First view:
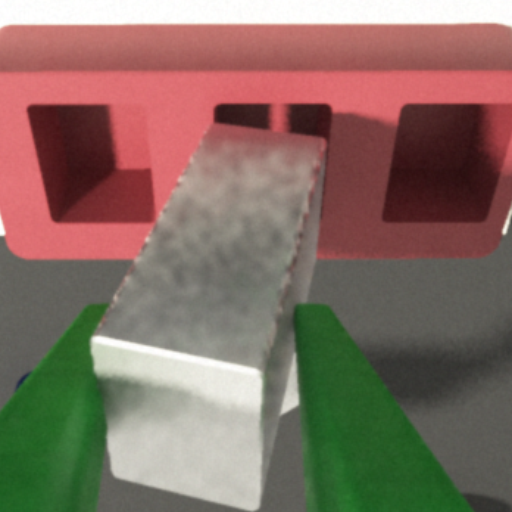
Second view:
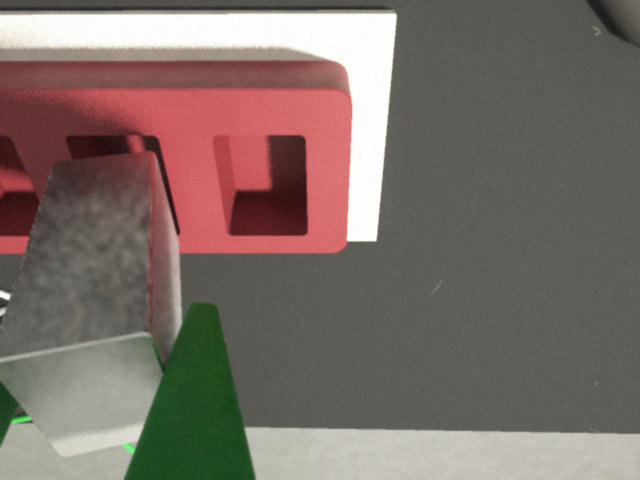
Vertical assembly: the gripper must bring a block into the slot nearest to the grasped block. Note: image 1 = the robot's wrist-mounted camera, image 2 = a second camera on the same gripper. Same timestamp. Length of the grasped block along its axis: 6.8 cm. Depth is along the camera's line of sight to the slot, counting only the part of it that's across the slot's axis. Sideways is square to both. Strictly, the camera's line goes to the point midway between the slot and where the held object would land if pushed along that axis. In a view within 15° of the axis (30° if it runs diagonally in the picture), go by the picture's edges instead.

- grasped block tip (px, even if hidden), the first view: [264, 195]
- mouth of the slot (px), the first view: [270, 167]
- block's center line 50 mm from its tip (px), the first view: [208, 351]
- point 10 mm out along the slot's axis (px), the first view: [272, 192]
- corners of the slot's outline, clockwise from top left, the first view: [213, 103], [333, 103], [321, 223], [216, 223]
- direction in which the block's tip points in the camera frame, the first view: [0.24, -0.55, 0.80]
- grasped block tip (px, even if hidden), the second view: [121, 208]
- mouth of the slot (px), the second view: [127, 189]
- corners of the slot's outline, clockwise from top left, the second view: [63, 135], [158, 135], [181, 236], [100, 236]
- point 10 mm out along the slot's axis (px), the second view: [116, 206]
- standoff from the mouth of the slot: 11 mm
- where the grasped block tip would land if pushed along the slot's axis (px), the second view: [133, 189]
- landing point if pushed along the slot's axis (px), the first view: [262, 167]
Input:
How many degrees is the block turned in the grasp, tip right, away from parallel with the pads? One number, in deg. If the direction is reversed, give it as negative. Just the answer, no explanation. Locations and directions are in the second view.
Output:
-14
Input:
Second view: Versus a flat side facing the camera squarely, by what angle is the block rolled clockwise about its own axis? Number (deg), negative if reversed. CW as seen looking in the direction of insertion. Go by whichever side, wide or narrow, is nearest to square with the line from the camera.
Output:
-19
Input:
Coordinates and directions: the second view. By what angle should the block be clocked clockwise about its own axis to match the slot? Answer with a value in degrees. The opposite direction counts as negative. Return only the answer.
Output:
0
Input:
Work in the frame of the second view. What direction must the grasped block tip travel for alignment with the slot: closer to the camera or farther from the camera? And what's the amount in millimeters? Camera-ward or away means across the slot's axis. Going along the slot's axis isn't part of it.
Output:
farther, 1 mm
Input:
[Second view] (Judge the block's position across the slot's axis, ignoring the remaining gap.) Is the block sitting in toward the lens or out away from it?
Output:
in
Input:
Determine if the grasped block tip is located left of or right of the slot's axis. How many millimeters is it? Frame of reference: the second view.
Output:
right, 2 mm
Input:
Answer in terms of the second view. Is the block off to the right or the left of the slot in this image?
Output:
The right
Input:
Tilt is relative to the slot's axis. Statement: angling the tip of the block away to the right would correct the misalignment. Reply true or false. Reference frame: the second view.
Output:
true
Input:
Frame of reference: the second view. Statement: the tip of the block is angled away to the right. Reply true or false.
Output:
false
